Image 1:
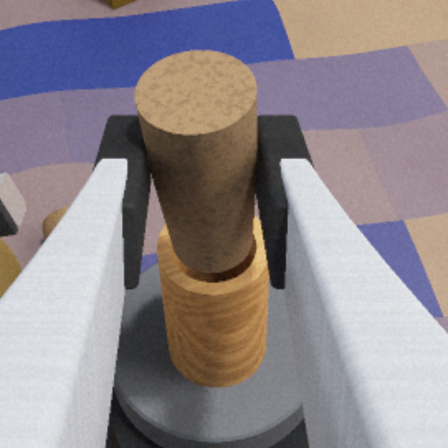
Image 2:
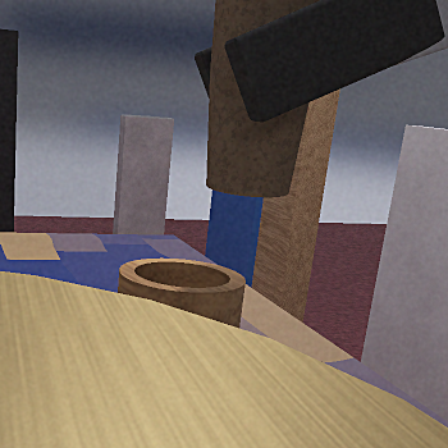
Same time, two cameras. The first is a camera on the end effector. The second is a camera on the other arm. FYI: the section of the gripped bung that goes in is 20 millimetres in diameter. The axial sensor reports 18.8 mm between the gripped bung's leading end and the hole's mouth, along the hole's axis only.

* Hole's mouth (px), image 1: (213, 246)
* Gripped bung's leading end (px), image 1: (212, 239)
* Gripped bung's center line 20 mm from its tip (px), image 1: (205, 177)
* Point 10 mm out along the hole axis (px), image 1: (212, 220)
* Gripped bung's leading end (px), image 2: (247, 188)
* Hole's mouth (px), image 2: (182, 274)
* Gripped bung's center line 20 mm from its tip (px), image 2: (260, 87)
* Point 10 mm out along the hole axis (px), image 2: (186, 227)
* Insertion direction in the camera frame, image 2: [-0.08, 0.95, 0.31]
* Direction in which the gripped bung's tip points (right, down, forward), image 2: [-0.07, 0.93, 0.35]
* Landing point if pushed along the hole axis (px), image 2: (236, 276)
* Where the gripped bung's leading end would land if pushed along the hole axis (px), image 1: (214, 288)

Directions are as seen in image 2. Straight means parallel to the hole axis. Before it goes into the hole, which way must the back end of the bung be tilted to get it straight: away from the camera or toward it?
The back end must be tilted 3° away from the camera.

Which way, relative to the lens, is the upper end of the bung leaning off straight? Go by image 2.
Toward the lens

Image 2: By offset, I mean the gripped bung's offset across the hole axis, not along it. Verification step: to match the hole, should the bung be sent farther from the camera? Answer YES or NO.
NO

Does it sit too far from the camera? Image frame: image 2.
Yes.

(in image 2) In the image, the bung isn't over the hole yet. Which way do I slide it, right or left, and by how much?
Left, 11.4 mm

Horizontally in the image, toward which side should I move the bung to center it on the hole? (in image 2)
The left.

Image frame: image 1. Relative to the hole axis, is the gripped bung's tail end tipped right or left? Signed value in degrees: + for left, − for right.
+3
